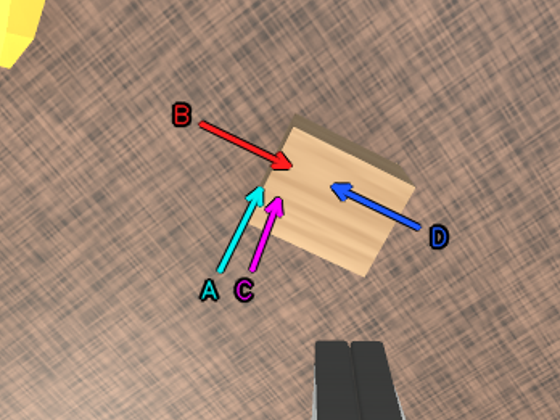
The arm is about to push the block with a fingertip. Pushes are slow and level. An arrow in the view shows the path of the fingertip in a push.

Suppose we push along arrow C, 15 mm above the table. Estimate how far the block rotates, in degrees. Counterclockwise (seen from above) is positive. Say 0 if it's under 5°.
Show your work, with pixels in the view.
The push goes from [252, 269] to [278, 200].
In the view, it goes mostly up.
The center of mass is at [328, 191].
The push's line passes left of the center of mass.
Pushing up, left of the center of mass, turns it clockwise.
Answer: -24
